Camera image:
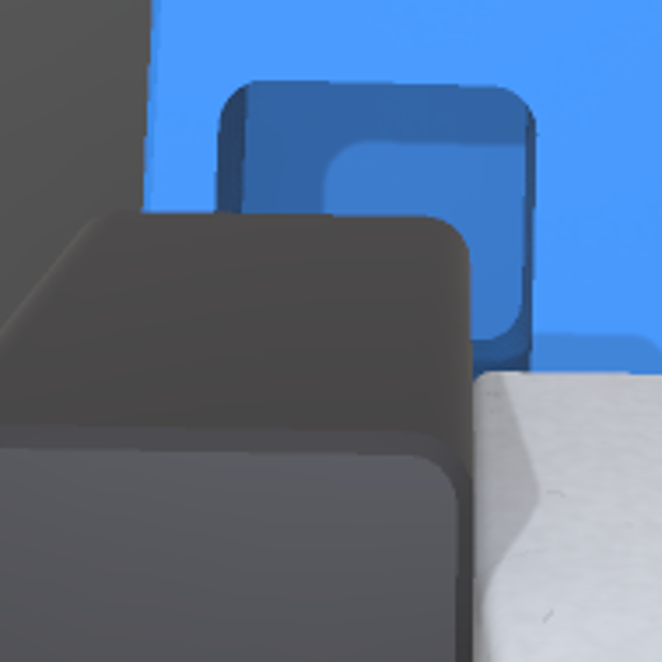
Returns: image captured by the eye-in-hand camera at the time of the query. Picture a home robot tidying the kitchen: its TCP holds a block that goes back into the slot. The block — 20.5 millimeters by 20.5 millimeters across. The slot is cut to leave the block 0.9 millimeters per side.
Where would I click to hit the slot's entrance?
(373, 248)
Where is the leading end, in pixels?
(267, 419)
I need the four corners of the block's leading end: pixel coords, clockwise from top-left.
(86, 220), (459, 226), (451, 622), (69, 616)
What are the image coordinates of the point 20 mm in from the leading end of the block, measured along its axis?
(229, 546)
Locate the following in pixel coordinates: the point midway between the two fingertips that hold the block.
(230, 573)
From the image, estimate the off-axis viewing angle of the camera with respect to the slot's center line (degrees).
11
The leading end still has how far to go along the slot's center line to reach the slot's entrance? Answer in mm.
Hard to tell from nearly end-on: about 33 to 52 mm. A side view would settle it.
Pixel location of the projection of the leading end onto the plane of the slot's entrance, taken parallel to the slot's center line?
(317, 249)
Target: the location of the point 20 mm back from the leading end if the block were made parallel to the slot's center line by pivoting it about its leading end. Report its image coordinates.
(230, 542)
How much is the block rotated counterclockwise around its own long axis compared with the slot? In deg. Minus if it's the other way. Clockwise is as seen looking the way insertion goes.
1
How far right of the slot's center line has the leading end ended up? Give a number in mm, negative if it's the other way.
-4
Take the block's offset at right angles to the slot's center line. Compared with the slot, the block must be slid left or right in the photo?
Right
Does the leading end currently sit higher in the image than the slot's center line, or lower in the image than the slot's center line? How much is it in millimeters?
0 mm
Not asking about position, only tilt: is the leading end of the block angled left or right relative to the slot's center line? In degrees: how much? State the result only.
0°
